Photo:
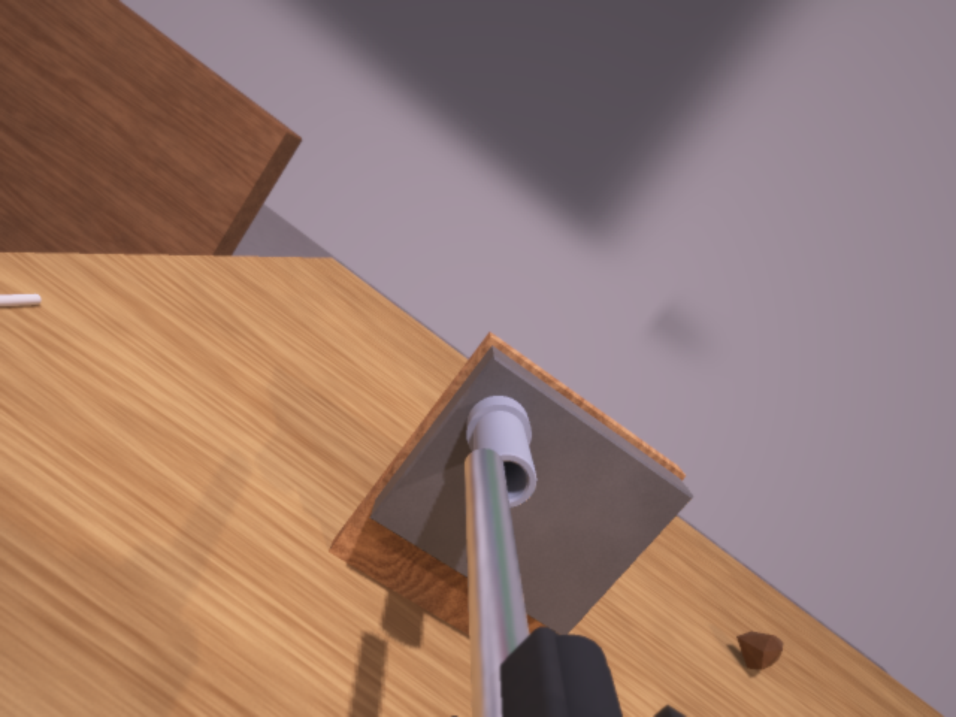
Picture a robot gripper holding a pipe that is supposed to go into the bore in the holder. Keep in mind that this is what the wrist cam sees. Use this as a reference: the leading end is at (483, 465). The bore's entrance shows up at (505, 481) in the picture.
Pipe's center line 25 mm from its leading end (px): (490, 538)
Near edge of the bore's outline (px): (503, 462)
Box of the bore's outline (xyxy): [484, 462, 527, 500]
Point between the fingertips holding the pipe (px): (510, 710)
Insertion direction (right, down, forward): [-0.02, -0.26, 0.96]
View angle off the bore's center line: 28°
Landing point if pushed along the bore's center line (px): (482, 451)
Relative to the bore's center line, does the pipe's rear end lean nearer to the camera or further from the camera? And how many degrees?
6° further
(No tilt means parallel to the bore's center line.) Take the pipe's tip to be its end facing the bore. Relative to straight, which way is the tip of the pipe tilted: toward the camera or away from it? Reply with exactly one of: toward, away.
toward
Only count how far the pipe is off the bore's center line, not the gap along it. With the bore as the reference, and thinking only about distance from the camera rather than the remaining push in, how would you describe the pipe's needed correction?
Further from the camera
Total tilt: 6°
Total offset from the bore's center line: 9.9 mm
